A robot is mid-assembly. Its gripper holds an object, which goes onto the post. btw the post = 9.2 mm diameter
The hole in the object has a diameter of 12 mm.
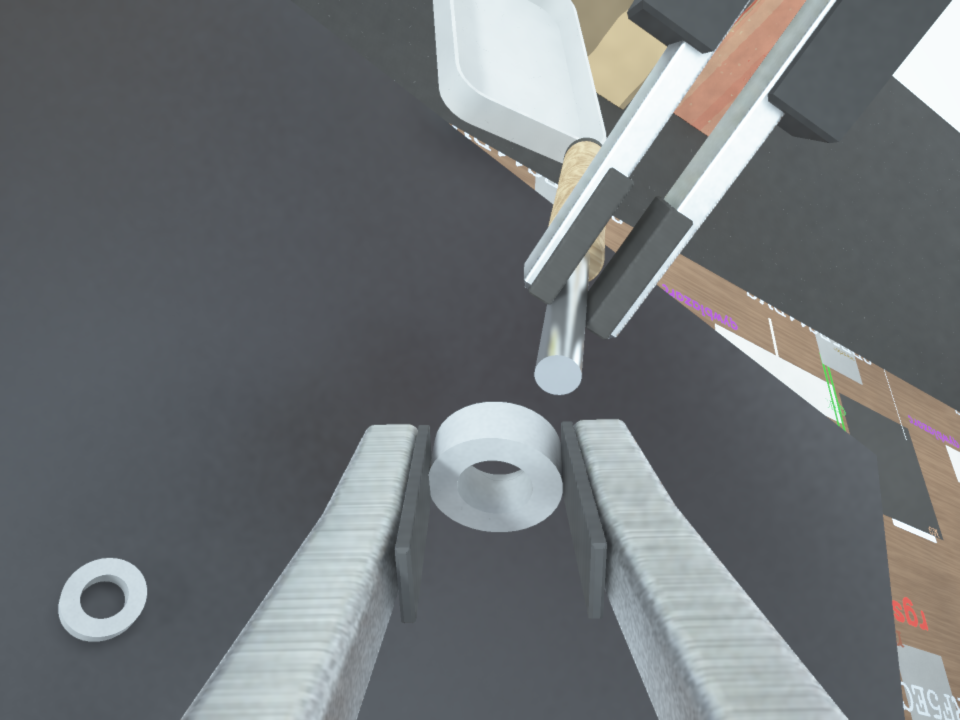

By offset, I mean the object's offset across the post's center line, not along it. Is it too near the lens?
No

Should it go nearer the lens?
Yes

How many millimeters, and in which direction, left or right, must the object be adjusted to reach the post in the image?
8.3 mm, right

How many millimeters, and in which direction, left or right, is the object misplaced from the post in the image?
8.3 mm, left

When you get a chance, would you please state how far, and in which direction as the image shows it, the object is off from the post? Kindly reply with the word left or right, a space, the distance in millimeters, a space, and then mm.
left 8.3 mm

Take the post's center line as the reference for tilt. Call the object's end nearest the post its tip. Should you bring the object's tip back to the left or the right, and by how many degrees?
The right, 6°

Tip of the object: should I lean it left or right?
Right.

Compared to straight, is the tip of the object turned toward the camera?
Yes

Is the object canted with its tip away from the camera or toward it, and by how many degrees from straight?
Tip toward the camera, 4°

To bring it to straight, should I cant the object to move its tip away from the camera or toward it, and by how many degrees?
Tip away from the camera, 4°
